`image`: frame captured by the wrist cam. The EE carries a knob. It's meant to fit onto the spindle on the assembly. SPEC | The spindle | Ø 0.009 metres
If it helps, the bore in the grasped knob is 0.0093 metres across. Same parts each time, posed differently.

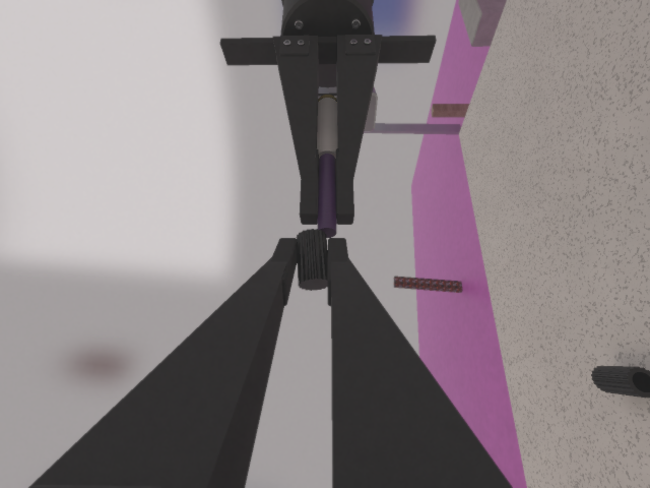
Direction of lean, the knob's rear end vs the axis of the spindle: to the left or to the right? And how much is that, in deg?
right, 5°
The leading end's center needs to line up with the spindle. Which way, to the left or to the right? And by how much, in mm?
right, 7.2 mm
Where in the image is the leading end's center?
(311, 236)
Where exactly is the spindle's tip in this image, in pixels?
(326, 233)
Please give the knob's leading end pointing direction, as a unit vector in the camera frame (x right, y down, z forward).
[-0.08, -0.88, 0.48]

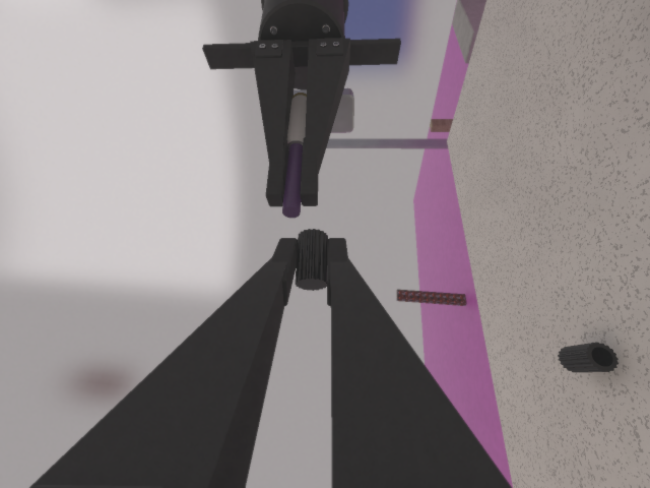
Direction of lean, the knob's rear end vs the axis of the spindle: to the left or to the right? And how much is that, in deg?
right, 1°
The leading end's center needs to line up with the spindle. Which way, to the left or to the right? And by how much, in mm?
left, 11.1 mm
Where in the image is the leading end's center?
(313, 236)
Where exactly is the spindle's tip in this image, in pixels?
(291, 212)
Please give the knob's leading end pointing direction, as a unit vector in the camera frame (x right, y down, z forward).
[0.01, -0.87, 0.49]

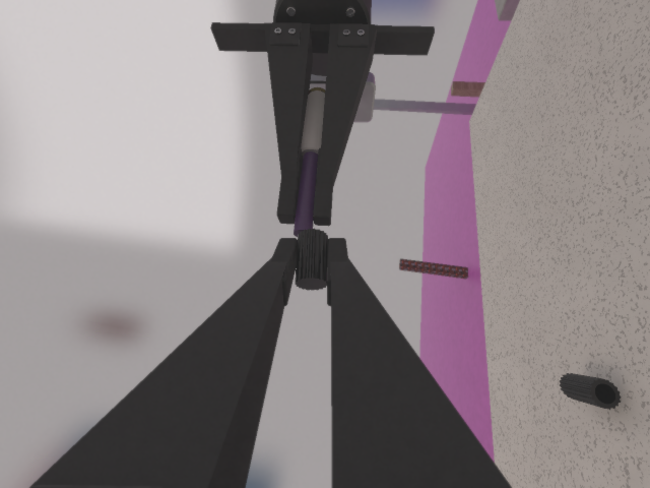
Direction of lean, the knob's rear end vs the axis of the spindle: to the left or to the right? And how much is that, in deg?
right, 3°
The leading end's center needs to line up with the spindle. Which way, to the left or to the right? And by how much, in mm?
left, 4.9 mm
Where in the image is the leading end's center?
(313, 236)
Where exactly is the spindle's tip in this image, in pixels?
(302, 234)
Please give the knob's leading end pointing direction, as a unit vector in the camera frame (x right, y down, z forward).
[0.01, -0.86, 0.50]
